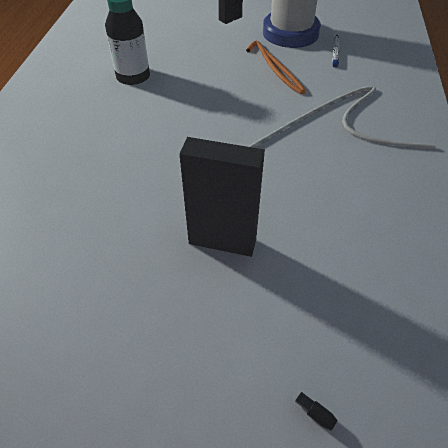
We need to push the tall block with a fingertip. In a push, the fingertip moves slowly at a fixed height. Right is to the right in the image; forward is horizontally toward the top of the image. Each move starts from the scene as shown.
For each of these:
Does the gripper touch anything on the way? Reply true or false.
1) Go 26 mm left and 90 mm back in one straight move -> false
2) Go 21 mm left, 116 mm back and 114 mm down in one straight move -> true
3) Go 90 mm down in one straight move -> false
